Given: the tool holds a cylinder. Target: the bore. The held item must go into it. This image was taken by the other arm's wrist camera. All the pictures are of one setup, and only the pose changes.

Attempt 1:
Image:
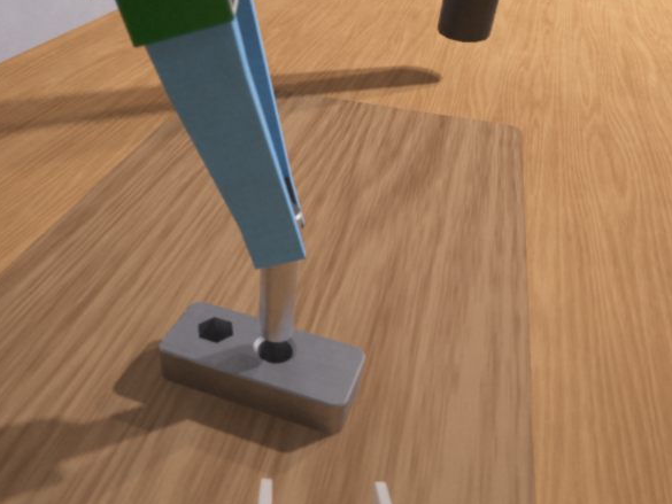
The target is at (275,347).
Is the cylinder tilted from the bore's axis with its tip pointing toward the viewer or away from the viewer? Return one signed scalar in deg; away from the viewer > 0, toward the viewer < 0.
0

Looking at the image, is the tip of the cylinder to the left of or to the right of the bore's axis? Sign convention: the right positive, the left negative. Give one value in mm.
0.0

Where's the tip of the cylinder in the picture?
(276,331)

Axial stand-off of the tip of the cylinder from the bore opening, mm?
9.5 mm

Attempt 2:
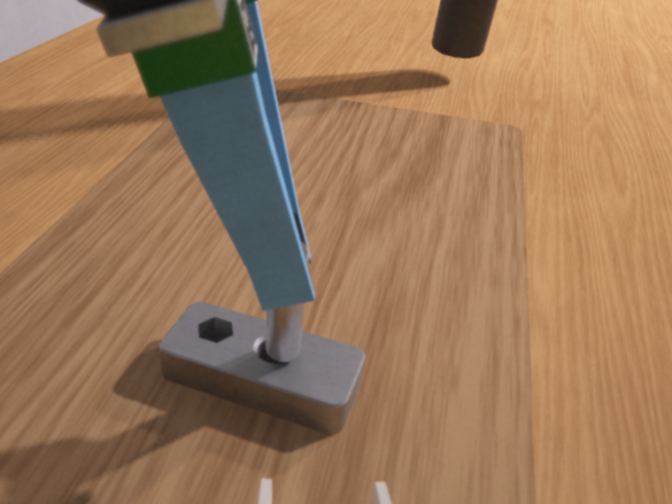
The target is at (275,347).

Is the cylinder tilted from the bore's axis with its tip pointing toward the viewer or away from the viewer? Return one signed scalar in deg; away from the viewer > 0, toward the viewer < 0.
12

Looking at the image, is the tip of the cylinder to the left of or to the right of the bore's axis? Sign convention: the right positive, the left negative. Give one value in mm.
3.4

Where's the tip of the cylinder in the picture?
(283,348)

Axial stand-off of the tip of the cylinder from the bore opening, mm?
3.1 mm

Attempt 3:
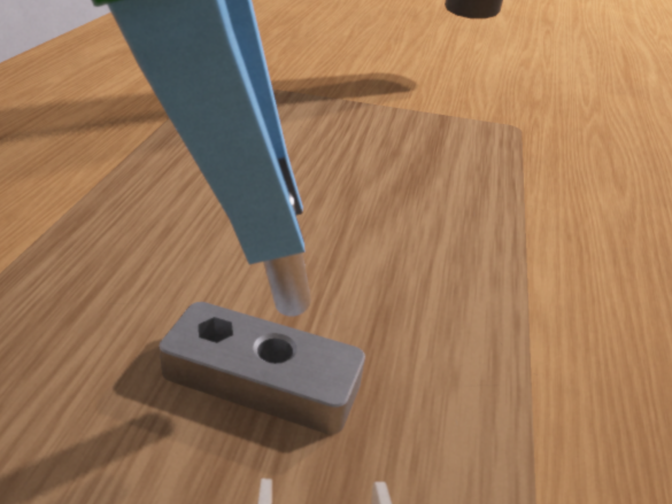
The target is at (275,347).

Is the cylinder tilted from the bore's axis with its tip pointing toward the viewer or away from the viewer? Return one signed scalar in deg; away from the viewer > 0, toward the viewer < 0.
18

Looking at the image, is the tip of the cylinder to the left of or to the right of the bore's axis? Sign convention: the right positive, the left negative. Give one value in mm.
6.2

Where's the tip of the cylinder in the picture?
(292,301)

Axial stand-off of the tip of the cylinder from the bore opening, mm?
27.7 mm

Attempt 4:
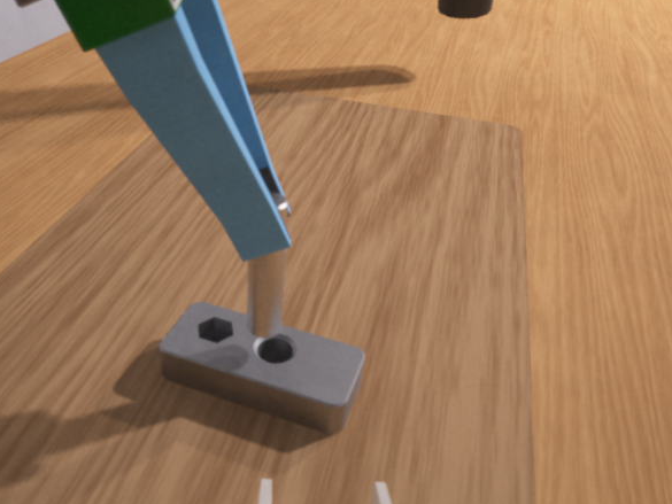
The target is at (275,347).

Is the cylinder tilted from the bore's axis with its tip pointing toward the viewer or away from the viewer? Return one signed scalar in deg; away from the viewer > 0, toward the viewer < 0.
-4

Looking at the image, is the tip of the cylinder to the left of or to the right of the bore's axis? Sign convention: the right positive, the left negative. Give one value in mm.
-4.8

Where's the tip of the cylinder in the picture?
(264,328)

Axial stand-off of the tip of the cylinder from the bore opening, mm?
11.2 mm

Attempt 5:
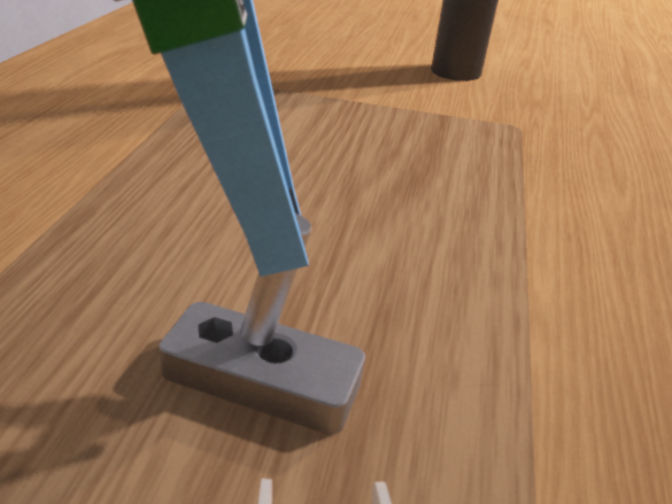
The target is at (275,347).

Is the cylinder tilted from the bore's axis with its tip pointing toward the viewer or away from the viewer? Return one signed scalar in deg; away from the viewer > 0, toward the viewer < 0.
-1

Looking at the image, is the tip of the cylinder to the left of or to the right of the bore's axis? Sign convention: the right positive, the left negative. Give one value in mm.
-8.4

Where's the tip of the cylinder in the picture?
(256,335)

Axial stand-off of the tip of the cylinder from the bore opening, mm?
1.6 mm

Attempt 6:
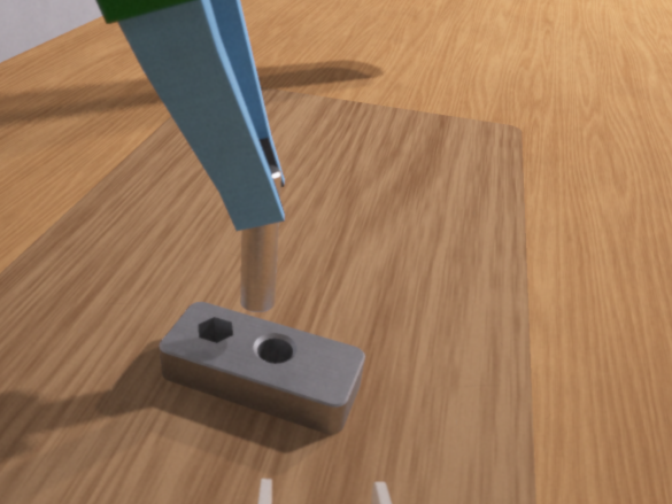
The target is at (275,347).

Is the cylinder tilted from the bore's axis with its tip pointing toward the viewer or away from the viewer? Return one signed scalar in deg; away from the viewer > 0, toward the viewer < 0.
-9

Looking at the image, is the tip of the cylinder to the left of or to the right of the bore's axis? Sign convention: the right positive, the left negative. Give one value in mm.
-8.1

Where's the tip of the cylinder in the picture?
(257,304)

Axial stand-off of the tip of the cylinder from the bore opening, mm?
16.7 mm
